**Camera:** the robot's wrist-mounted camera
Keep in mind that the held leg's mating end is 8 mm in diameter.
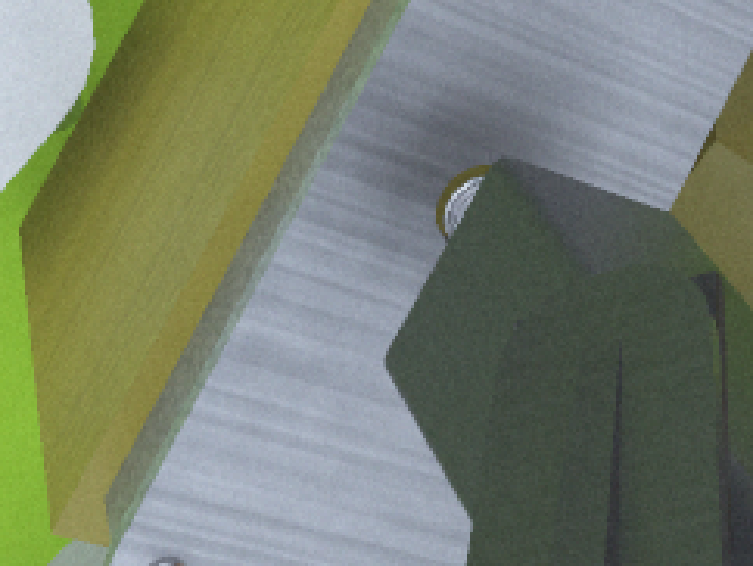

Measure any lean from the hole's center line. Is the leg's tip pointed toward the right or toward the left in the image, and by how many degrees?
Toward the left, 3°
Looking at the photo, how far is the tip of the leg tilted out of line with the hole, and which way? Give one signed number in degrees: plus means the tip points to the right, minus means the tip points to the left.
-3°
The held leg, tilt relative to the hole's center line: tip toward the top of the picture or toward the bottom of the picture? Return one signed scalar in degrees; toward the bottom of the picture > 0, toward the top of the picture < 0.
-6
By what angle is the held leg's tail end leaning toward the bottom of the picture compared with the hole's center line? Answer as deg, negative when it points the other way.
6
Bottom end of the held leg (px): (480, 210)
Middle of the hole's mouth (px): (479, 207)
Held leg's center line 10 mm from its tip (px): (515, 260)
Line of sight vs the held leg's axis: 35°
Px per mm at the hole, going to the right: 10.0
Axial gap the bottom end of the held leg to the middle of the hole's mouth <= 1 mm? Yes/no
Yes
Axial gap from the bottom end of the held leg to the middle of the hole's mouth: 0.5 mm
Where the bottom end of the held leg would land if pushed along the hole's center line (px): (478, 208)
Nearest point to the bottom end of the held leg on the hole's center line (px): (481, 209)
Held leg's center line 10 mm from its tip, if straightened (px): (509, 252)
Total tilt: 6°
